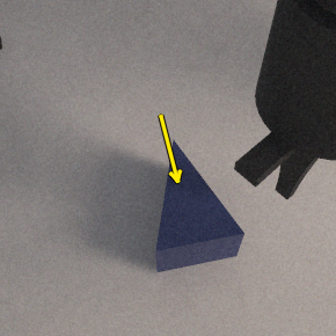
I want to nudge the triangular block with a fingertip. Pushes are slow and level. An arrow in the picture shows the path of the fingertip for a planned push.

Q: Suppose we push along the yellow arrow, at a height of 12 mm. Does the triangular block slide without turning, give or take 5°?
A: Yes

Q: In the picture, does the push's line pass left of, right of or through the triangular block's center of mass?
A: Through it

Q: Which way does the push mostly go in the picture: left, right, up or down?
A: down

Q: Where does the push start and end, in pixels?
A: From (160, 116) to (177, 181)
